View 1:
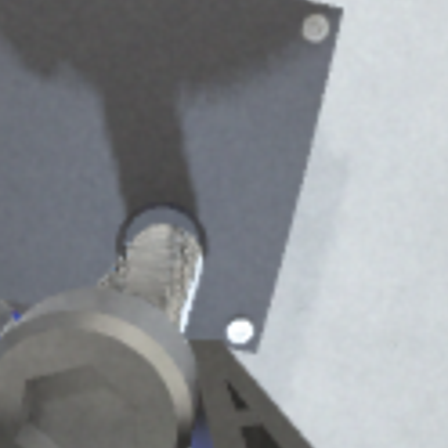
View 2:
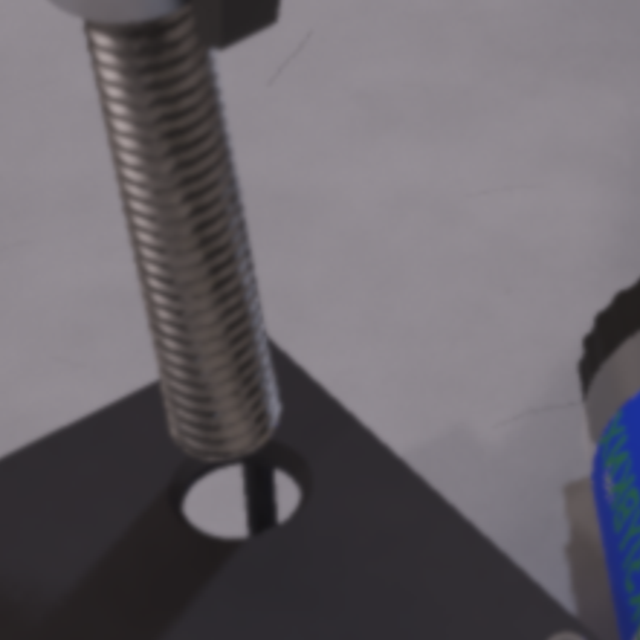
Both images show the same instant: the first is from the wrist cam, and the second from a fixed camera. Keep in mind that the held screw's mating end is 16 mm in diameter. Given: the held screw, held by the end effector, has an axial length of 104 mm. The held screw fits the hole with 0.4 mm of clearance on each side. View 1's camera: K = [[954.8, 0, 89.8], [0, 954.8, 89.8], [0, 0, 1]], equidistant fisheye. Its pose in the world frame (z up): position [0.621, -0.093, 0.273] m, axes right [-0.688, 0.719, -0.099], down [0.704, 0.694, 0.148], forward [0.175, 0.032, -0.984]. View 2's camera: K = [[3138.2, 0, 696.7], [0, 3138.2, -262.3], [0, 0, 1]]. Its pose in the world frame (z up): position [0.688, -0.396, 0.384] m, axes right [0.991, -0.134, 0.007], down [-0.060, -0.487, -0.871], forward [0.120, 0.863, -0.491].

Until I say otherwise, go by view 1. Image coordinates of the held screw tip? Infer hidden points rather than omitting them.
(164, 260)
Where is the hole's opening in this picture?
(161, 245)
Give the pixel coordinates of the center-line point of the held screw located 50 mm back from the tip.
(136, 313)
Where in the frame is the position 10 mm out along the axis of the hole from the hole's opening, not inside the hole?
(160, 260)
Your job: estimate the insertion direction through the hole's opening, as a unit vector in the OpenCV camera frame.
[0.10, -0.15, 0.98]
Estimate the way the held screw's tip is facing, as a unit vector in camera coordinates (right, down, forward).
[0.17, 0.00, 0.99]
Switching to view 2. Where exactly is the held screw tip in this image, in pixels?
(225, 421)
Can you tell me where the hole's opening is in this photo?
(240, 486)
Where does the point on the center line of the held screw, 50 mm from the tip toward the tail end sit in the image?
(177, 176)
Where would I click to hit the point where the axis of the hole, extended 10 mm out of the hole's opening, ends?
(236, 433)
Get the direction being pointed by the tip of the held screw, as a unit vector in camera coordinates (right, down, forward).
[0.03, 0.78, 0.62]
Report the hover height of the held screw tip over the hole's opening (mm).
12.4 mm
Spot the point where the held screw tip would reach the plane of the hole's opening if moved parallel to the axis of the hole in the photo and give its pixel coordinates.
(231, 486)
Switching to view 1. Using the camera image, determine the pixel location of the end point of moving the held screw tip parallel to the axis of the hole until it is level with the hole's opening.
(166, 242)
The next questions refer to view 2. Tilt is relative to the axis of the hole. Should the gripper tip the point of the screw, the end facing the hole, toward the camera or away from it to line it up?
Toward the camera
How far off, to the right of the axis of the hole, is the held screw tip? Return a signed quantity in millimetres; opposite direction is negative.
-1.3
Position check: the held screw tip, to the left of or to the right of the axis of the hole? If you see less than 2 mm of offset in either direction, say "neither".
neither
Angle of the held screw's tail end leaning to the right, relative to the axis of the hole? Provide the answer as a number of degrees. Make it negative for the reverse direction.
-4
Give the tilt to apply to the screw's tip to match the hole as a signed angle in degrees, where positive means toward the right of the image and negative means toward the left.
-4°
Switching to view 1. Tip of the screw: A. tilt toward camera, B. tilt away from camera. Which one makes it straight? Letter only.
A
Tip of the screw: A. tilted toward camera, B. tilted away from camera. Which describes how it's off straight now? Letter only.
B
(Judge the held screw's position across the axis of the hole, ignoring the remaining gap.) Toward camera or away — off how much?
0.9 mm toward the camera.
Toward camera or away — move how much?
0.9 mm away from the camera.
